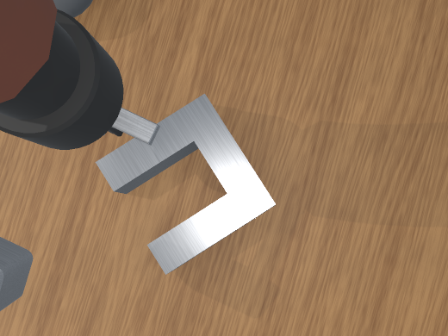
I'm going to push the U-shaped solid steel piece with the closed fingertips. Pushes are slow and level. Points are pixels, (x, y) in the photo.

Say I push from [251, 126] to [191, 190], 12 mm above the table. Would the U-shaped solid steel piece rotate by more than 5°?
No.
